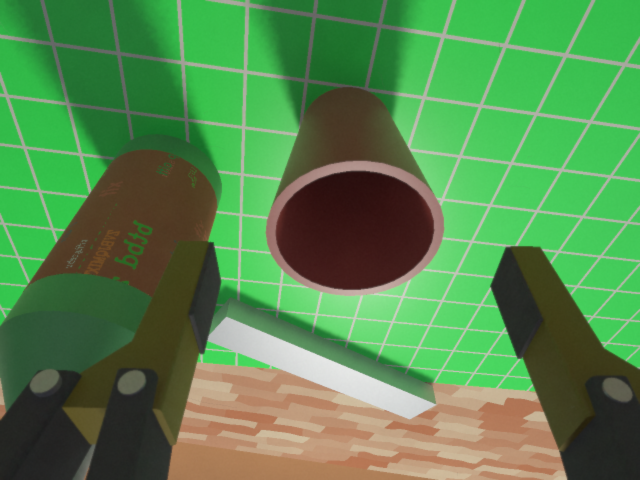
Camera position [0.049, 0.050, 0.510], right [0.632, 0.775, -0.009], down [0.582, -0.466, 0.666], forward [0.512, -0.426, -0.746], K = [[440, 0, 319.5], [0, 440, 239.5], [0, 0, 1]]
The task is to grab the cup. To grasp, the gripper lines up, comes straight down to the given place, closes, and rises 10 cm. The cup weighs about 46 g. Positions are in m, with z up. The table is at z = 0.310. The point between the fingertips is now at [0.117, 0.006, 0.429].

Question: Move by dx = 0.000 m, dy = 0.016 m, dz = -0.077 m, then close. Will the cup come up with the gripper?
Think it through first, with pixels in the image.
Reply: Open fingertips: [284, 97] and [477, 100]
Their height above the table: 0.042 m
Way in: clear.
The fingers overlap it by 0.038 m from their tips.
They only catch its edge, so the first finger pushes it aside.
Answer: No.
